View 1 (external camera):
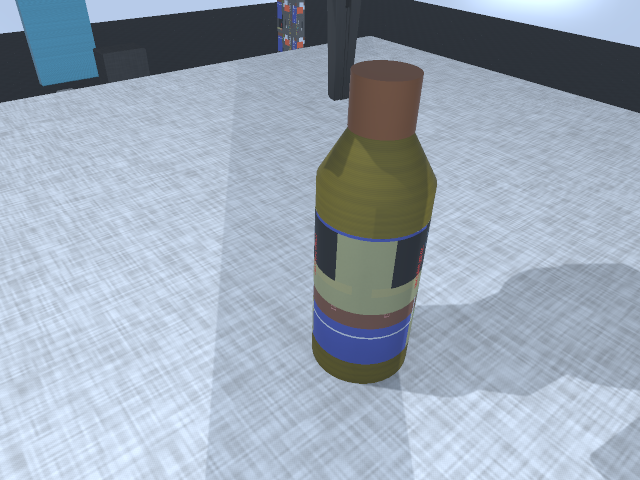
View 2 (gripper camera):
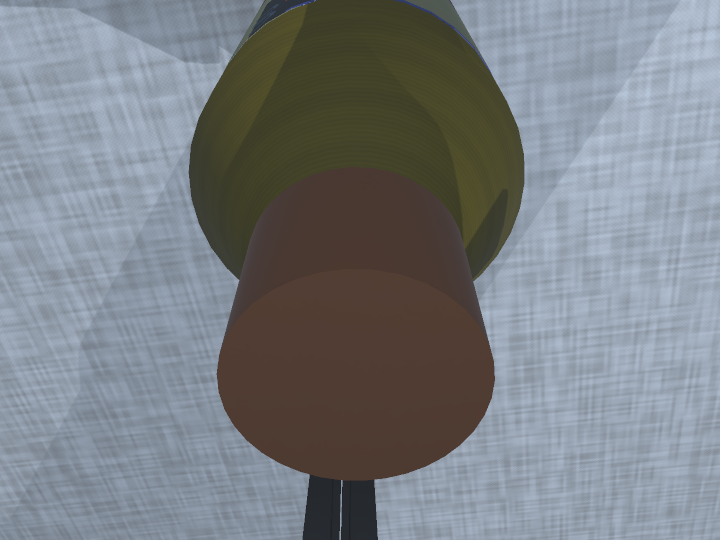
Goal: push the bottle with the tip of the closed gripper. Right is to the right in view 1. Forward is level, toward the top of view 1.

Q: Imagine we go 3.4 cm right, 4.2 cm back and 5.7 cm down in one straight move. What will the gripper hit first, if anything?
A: The bottle
